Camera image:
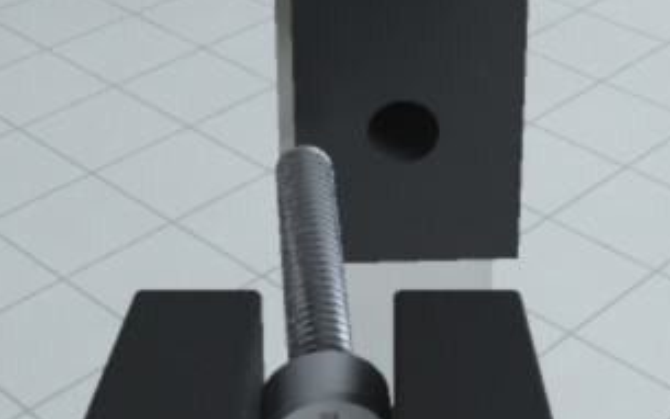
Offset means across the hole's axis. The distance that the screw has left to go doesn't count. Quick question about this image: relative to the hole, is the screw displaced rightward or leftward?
It's displaced leftward.
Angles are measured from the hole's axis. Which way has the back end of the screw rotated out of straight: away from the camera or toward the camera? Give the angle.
Away from the camera, 6°
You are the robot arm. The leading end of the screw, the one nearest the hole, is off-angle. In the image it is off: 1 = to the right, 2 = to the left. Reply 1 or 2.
2
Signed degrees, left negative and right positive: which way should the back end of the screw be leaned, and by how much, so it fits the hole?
-3°
